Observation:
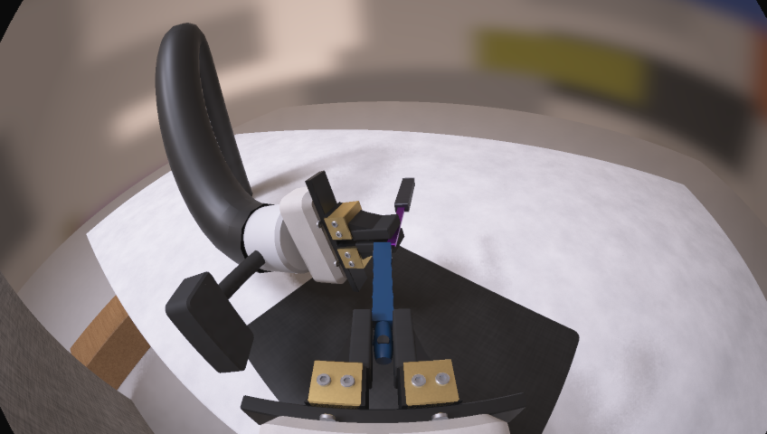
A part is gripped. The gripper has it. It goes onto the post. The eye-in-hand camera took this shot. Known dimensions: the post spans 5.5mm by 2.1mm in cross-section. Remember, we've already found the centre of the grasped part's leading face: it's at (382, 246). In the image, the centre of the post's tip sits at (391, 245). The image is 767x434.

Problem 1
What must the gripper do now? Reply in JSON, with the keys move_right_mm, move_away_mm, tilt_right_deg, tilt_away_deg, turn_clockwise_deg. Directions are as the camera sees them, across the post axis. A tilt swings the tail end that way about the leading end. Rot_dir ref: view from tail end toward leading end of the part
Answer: {"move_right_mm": 5.0, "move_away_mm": -2.0, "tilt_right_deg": -10, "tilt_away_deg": 4, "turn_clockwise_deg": -8}
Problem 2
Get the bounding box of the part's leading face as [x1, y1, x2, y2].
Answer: [373, 242, 391, 251]
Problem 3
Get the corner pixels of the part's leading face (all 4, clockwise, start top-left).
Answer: (373, 242), (391, 242), (390, 251), (373, 251)
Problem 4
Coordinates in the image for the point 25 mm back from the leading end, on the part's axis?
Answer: (382, 273)
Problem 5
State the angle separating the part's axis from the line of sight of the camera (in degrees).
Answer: 35.1
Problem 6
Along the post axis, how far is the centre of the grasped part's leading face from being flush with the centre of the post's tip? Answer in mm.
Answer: 1 mm
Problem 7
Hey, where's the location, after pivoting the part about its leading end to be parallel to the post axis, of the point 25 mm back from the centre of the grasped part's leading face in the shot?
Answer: (373, 273)
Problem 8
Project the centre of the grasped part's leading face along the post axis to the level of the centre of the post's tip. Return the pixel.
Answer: (382, 245)
